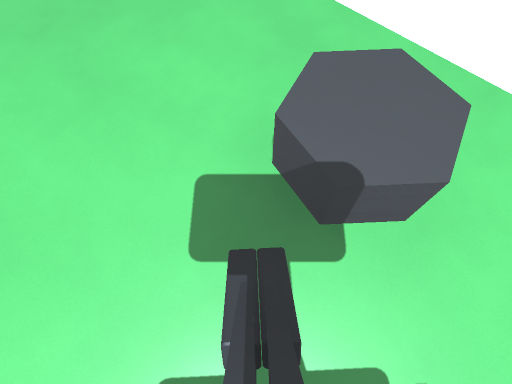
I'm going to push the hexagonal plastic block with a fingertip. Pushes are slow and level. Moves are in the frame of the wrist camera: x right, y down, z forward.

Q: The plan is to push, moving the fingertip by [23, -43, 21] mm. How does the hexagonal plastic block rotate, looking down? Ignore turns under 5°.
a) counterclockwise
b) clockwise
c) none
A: b

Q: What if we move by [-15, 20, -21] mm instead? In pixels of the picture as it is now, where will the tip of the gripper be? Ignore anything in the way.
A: [206, 343]

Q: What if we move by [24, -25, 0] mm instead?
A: [324, 190]
